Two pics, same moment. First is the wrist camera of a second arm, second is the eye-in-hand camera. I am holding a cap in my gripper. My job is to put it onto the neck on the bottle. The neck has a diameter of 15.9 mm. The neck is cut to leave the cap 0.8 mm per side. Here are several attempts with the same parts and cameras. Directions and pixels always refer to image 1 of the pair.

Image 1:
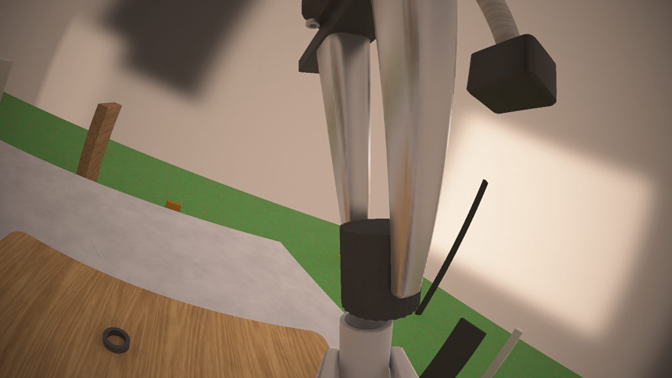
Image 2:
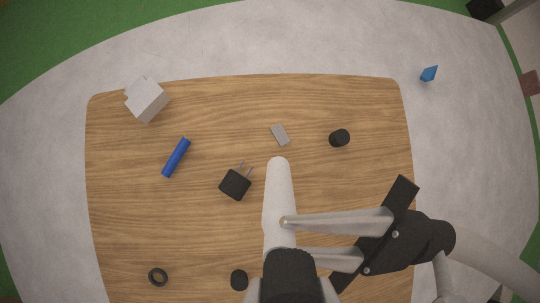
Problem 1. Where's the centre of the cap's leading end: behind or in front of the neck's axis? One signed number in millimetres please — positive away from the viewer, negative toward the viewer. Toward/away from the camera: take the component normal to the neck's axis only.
-2.0
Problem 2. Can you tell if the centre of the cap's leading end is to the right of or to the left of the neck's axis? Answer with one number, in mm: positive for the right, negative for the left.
3.9
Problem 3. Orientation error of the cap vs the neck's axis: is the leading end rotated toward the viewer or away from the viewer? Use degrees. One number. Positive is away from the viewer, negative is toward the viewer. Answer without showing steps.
2

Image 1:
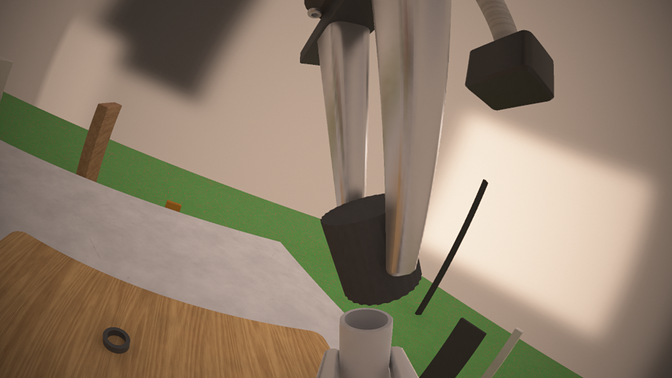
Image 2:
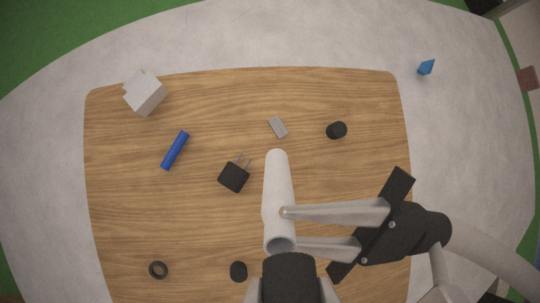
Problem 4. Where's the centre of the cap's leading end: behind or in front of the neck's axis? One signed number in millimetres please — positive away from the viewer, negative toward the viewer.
-1.4
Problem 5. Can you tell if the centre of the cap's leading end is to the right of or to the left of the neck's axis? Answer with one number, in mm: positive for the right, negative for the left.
4.1
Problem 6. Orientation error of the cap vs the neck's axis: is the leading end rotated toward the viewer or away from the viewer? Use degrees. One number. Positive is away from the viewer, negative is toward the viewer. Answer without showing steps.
10

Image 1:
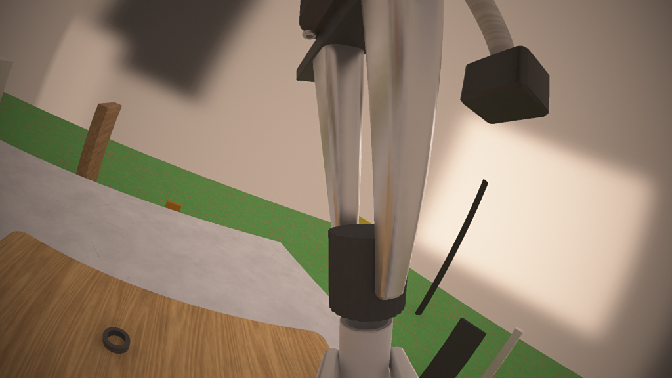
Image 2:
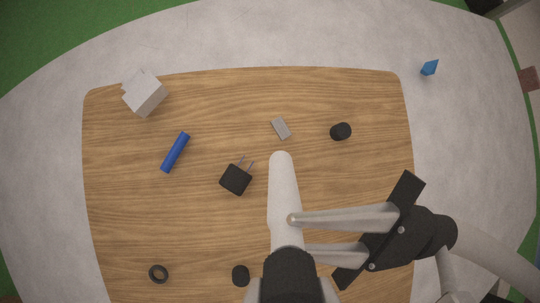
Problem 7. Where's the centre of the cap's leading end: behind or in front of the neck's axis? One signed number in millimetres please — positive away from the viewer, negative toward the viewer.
0.0
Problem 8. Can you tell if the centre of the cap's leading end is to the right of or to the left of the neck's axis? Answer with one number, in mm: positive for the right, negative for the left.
0.0
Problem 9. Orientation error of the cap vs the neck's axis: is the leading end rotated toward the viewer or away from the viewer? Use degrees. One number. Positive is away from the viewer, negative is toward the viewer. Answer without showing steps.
0

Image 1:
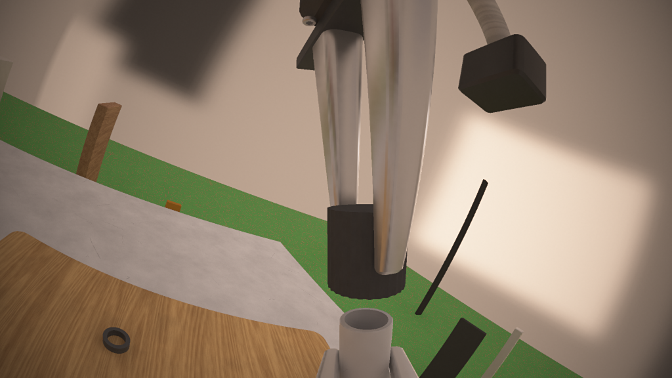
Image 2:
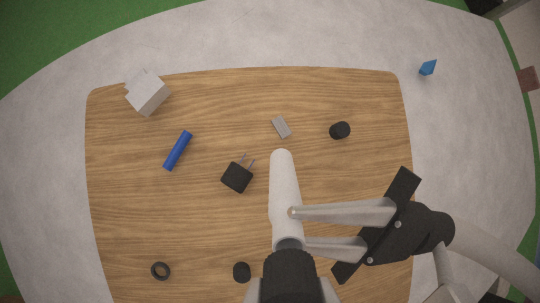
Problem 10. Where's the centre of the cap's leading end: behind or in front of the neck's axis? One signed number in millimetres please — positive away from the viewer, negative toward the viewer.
0.6
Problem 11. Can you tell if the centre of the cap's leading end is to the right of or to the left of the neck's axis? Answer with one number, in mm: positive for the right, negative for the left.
-0.4
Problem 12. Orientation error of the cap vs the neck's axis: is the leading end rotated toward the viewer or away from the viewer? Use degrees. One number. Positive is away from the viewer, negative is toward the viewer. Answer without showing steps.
0
